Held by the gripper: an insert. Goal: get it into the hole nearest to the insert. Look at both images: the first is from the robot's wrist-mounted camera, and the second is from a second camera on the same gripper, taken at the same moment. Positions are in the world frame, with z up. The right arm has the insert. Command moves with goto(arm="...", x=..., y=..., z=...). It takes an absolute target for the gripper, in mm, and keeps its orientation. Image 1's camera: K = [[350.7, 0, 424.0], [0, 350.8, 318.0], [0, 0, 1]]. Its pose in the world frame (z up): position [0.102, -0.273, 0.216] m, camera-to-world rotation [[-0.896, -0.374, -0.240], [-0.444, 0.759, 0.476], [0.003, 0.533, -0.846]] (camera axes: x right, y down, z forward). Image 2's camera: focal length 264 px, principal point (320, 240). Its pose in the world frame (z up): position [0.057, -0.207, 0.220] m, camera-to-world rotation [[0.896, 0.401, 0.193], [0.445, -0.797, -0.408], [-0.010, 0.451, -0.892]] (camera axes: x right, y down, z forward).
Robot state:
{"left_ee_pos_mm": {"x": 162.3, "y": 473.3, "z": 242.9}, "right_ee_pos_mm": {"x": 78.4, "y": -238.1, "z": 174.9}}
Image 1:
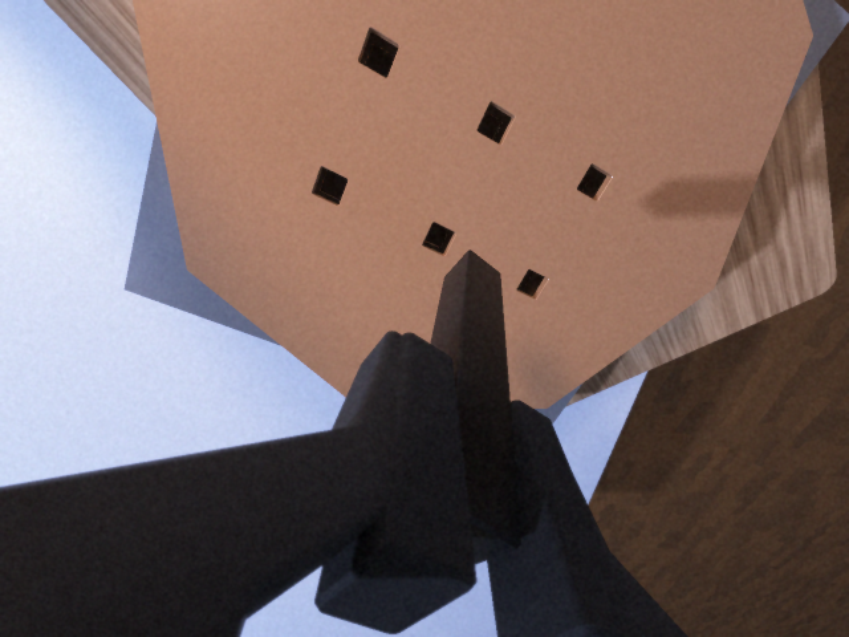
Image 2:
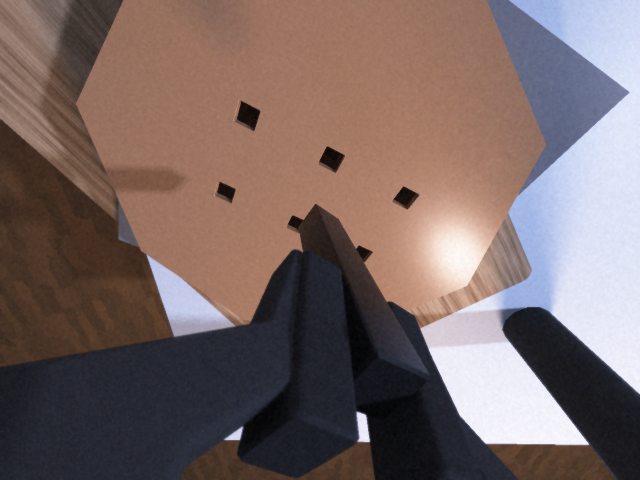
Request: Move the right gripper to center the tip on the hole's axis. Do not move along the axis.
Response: goto(arm="right", x=78.6, y=-236.4, z=175.2)
